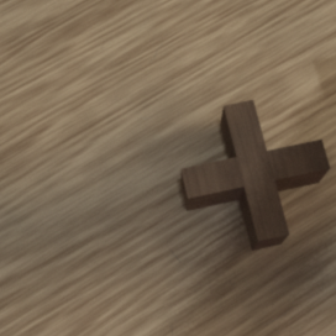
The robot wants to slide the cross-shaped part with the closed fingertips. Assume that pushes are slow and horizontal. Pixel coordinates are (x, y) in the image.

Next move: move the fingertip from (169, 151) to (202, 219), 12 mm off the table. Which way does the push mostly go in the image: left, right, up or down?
down

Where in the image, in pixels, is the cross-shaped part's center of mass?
(252, 176)

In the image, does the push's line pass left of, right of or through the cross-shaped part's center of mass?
Left of it

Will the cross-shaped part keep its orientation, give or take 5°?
No
